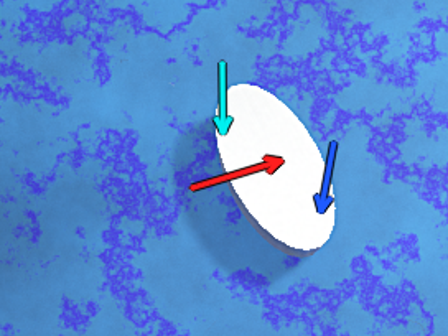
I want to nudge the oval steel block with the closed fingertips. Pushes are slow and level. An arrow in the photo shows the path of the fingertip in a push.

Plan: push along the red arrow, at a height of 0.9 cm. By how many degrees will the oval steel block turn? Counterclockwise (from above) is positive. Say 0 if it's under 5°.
-36
